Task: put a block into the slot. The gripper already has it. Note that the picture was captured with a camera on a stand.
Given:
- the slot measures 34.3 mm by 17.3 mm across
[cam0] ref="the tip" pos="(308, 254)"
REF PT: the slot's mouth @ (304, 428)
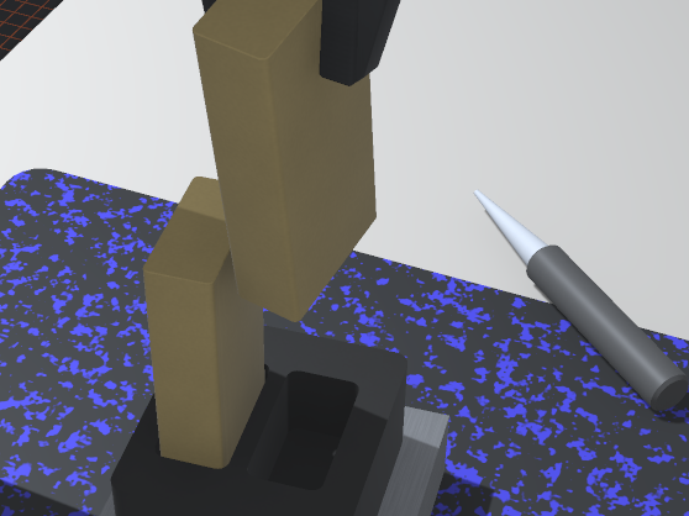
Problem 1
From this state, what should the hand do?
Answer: Tilt the block's tail end 4° to the right and 11° further from the camera, pivoting on its tip. Roll it 16° anticlockwise, as seen from its tail end. Move the block 4.4 mm nearer to the camera. Then slide it straight in.

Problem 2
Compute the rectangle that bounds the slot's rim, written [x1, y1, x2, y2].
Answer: [243, 368, 361, 492]

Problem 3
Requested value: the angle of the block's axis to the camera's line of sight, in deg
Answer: 38°

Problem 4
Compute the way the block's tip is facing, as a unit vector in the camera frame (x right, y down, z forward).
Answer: [0.07, 0.55, 0.83]

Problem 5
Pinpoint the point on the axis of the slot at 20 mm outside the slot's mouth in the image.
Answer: (304, 364)

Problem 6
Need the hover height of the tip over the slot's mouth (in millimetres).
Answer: 47.3 mm

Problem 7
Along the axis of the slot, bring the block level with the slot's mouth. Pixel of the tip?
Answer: (307, 413)
